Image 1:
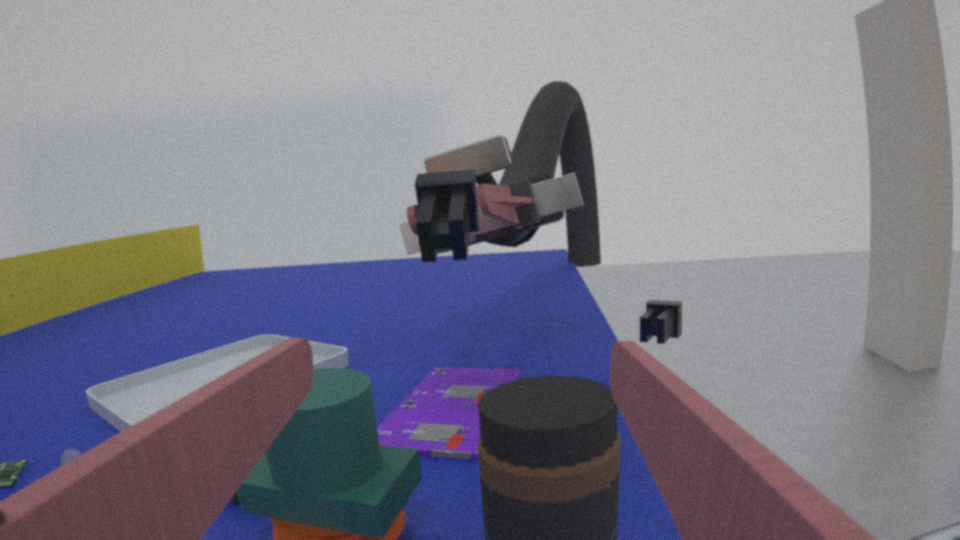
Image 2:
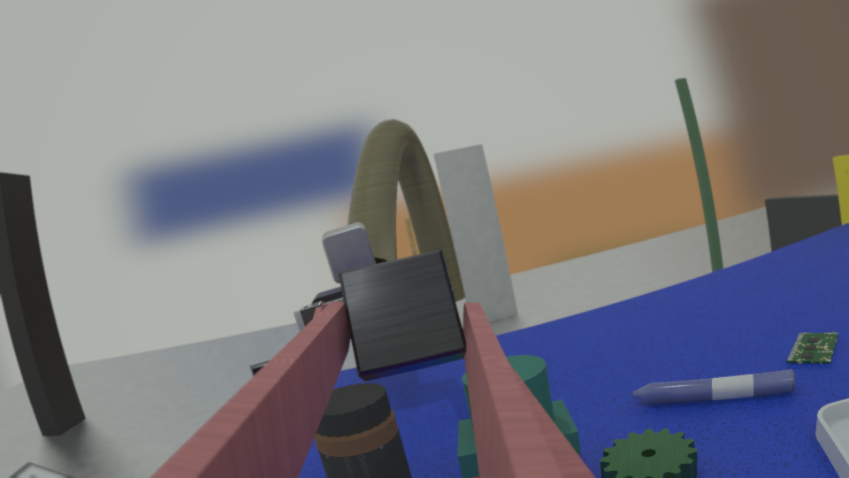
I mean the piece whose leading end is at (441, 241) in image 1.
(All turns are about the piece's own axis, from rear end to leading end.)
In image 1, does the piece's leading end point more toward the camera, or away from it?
Toward
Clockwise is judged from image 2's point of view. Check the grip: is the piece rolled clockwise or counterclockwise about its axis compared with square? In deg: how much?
Counterclockwise, 14°
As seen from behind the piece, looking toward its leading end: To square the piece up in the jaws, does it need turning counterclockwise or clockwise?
Clockwise
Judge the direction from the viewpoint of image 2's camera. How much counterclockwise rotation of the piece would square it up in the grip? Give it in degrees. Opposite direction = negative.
-14
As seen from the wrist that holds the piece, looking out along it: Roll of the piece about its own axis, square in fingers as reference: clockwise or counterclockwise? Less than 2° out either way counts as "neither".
Counterclockwise
